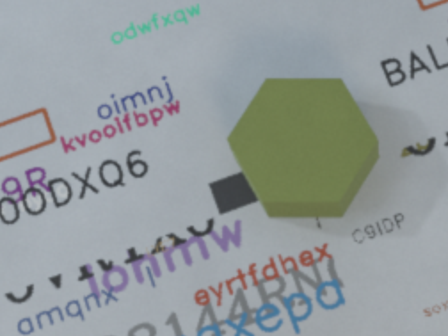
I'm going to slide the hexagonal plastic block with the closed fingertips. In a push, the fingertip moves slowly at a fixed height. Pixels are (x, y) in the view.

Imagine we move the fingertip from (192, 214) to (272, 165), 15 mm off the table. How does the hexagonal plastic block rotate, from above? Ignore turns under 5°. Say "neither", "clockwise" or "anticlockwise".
neither
